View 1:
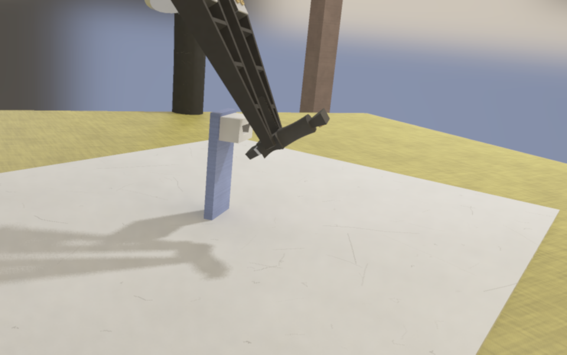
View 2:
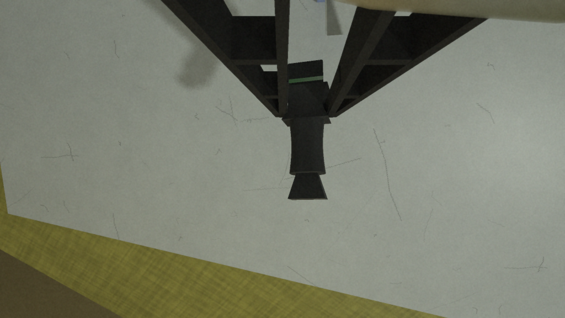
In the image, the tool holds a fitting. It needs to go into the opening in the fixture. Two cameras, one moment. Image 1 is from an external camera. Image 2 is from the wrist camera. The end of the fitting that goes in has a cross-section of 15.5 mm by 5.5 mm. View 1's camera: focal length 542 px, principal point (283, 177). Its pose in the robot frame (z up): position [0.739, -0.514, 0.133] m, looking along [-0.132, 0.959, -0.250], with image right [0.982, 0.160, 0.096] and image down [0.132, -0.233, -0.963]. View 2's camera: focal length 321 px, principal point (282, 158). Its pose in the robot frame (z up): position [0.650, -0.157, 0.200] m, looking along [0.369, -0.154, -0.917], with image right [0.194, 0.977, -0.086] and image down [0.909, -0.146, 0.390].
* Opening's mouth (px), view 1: (246, 129)
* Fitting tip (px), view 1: (249, 154)
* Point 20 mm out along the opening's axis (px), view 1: (272, 132)
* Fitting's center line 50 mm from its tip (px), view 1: (313, 121)
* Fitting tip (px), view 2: (306, 64)
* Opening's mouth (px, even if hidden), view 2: (362, 32)
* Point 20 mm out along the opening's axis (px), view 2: (361, 85)
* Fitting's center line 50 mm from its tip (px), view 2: (307, 177)
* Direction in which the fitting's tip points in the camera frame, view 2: [0.00, -0.98, 0.19]
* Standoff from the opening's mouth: 12.0 mm
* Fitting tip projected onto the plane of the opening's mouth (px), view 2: (304, 35)
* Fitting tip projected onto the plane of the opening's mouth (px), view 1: (233, 151)
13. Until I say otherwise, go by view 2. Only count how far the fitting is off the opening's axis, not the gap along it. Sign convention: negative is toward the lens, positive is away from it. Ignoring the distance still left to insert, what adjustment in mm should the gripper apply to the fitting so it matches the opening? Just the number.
-11.4
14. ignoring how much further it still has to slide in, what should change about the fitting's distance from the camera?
make it closer
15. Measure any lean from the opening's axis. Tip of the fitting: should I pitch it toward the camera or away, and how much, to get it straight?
Toward, 34°
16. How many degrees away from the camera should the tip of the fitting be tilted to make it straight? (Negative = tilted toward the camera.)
-34°
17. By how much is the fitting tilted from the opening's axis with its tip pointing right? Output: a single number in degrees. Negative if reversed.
-1
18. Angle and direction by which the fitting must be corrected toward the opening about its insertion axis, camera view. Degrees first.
9° clockwise
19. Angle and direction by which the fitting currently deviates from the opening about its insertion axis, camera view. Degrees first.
9° counterclockwise
